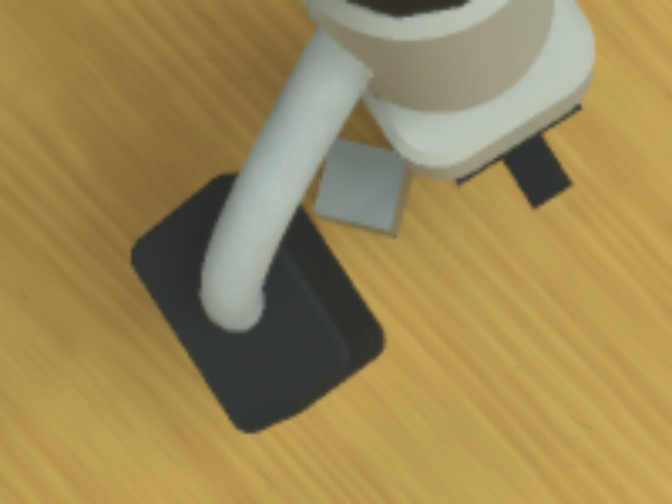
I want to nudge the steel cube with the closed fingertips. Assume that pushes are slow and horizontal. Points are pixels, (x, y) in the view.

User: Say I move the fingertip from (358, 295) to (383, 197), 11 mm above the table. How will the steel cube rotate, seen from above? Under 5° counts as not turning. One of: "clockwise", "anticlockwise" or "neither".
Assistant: anticlockwise
